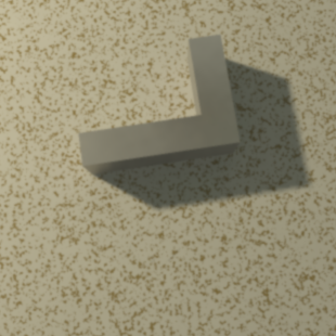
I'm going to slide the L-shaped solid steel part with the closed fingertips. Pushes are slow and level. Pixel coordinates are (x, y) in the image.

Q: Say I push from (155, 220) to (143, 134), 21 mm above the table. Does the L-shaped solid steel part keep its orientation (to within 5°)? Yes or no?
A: No
